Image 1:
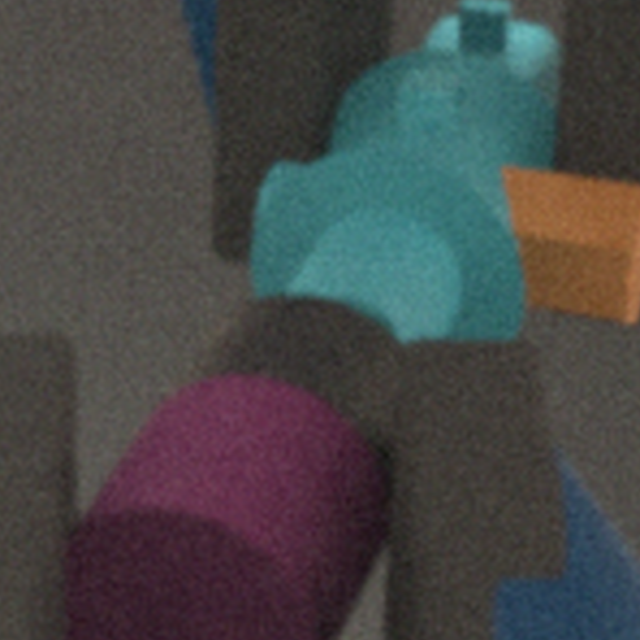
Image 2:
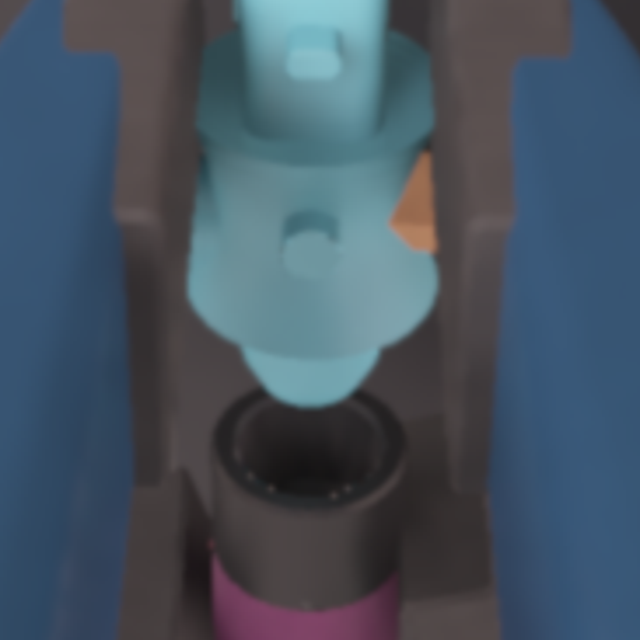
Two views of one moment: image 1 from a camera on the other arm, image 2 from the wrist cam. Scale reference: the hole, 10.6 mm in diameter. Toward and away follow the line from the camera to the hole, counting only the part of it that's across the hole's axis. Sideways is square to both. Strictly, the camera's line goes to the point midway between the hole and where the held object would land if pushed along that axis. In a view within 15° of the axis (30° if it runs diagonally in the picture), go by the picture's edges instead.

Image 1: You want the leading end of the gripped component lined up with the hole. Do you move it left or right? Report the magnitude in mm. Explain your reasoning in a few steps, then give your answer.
Leading end at x=345, y=349, hole at x=312, y=405
Gap along the axis ≈ 7.0 mm
Pushed straight in, it lands at x=312, y=405
Its miss has a component of 0.0 px right
Scale that way ≈ 17.21 px/mm
Offset = 0.0 / 17.21 = 0.0 mm
Answer: 0.0 mm
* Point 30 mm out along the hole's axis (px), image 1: x=439, y=189
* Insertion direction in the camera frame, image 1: [-0.33, 0.50, -0.80]
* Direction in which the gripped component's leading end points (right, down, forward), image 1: [-0.33, 0.50, -0.80]
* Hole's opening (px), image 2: x=309, y=441
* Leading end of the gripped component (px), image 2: x=310, y=371
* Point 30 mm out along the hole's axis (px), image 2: x=313, y=118
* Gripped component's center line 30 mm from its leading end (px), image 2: x=314, y=32
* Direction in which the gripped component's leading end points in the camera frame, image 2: [0.01, 0.85, 0.53]
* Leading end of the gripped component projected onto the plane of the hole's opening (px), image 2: x=309, y=441
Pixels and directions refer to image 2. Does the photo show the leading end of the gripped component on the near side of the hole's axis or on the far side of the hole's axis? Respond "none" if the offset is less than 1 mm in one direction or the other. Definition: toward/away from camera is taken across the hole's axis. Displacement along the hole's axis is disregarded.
none
